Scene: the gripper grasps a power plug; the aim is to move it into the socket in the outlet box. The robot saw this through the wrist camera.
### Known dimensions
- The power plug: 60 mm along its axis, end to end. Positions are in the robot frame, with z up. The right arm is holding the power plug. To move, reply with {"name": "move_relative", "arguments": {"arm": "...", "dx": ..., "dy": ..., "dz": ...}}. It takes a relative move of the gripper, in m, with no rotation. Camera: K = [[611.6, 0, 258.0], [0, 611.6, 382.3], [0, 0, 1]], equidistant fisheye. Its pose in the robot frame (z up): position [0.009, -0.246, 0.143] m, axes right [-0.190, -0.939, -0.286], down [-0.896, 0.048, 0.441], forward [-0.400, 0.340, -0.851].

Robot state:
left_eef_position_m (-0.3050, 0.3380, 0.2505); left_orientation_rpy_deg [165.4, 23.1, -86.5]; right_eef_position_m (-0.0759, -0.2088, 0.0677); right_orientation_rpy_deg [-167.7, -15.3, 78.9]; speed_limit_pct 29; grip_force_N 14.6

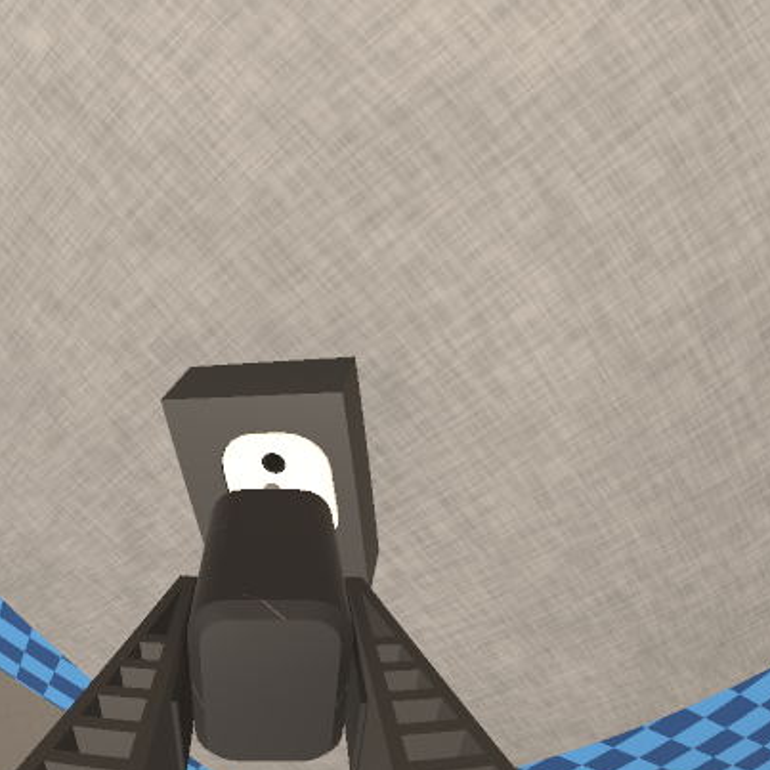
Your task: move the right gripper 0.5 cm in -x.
{"name": "move_relative", "arguments": {"arm": "right", "dx": -0.0050, "dy": 0.0000, "dz": 0.0000}}
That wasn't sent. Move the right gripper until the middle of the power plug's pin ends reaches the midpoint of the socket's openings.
{"name": "move_relative", "arguments": {"arm": "right", "dx": 0.0003, "dy": 0.0012, "dz": -0.0129}}
